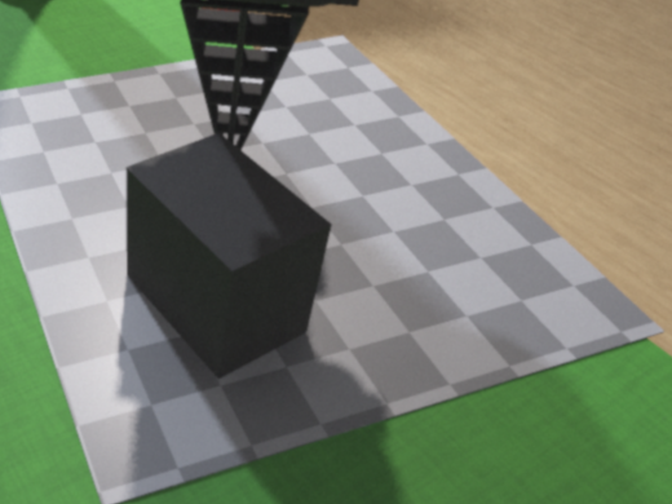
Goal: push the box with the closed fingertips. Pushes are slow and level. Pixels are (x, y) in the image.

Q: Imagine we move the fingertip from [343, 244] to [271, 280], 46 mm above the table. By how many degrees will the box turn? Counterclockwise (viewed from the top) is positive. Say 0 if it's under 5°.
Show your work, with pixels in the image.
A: In the image, it goes mostly left.
The center of mass is at [218, 252]. Projected to the push's height, it's at [220, 235].
The push's line passes below the center of mass.
Pushing left, below the center of mass, turns it clockwise.
Answer: -33
